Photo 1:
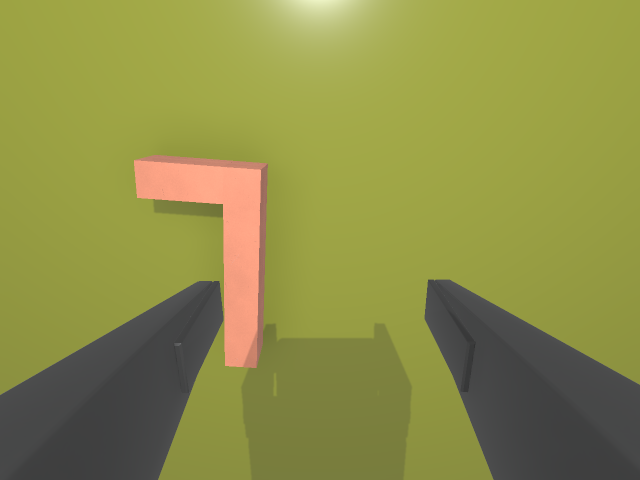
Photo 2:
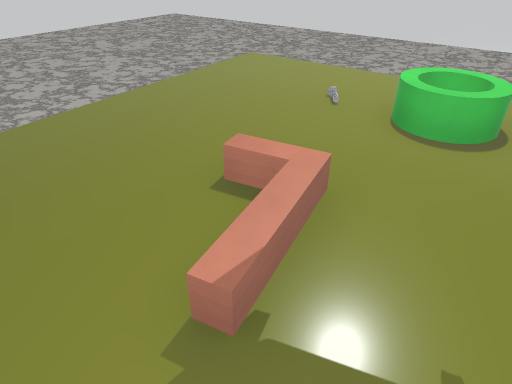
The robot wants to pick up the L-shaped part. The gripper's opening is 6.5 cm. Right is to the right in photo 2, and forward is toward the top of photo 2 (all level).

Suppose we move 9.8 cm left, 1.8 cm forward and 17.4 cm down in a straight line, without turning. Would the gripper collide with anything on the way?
Yes
